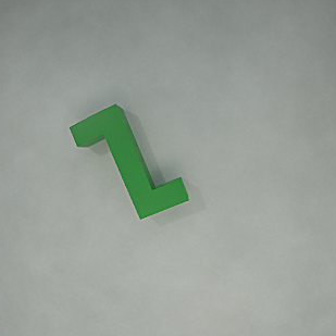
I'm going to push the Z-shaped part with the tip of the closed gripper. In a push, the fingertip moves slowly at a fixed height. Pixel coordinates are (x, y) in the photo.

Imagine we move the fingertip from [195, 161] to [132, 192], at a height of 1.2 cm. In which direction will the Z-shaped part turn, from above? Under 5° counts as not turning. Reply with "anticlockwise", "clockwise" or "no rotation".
clockwise

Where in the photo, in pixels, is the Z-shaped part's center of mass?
[130, 161]

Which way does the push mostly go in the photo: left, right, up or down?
left
